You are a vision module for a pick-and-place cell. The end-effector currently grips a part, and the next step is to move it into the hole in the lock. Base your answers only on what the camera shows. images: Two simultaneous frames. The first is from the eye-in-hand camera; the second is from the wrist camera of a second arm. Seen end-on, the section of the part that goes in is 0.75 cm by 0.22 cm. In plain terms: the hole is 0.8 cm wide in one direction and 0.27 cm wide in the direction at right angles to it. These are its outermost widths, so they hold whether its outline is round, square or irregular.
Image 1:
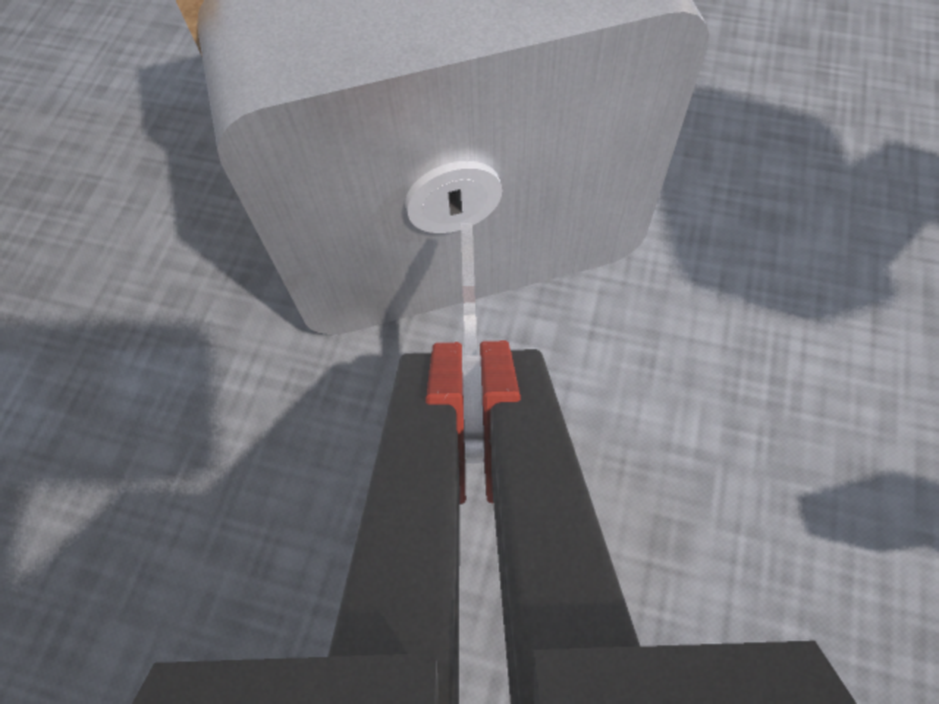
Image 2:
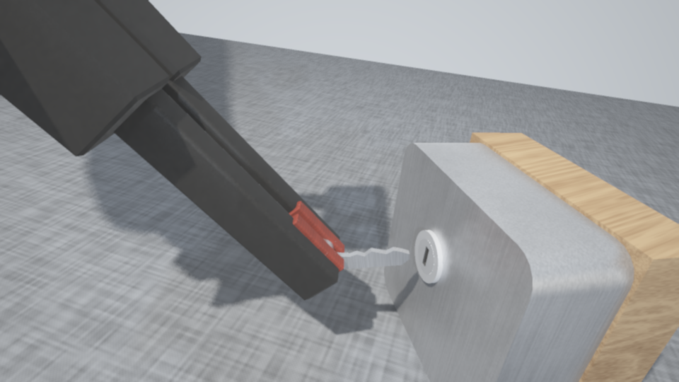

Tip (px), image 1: (466, 225)
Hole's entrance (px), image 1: (455, 202)
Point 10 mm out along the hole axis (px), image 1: (468, 242)
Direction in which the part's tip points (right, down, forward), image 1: [-0.03, -0.97, 0.24]
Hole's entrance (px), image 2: (425, 256)
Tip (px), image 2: (409, 254)
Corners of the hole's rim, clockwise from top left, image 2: (426, 245), (429, 250), (425, 267), (422, 262)
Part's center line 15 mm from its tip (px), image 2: (368, 257)
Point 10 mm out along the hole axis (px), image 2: (400, 258)
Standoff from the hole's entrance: 7 mm
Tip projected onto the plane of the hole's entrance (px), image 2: (427, 253)
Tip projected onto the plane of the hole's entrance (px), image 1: (456, 196)

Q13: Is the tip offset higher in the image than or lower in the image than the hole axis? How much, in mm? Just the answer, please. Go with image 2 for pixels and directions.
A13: 1 mm higher

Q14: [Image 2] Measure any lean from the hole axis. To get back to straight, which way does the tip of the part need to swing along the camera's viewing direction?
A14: Away from the camera

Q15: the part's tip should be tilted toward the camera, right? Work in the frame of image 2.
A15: no

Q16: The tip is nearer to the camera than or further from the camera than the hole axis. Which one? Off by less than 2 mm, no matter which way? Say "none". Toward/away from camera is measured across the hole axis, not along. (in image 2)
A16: none

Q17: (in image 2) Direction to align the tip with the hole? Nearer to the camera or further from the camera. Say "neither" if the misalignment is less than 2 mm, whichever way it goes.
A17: neither

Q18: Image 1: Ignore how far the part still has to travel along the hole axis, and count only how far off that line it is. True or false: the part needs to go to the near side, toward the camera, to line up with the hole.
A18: False

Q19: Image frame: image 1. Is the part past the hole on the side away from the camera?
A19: No
